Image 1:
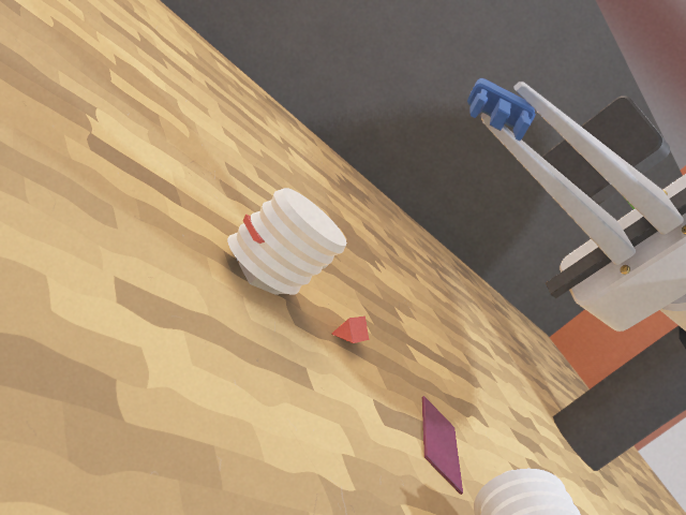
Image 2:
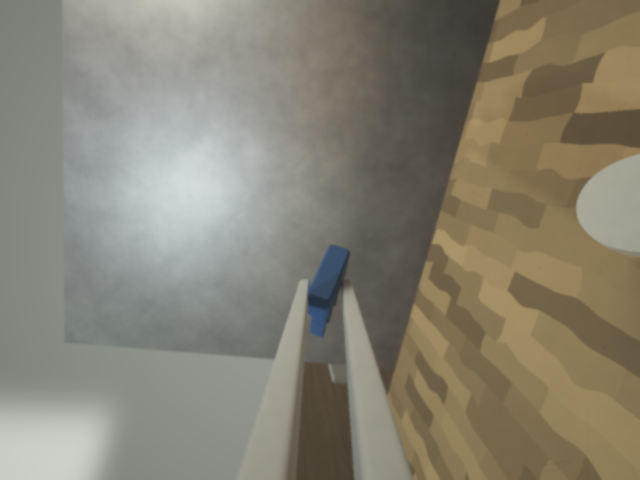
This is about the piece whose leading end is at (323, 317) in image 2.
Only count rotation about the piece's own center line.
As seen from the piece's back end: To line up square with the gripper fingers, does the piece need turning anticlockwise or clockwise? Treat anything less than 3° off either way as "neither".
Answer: anticlockwise
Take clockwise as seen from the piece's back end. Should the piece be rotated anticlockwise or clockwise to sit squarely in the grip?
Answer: anticlockwise
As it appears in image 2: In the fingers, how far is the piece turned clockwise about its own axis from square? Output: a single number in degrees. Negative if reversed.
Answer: 20
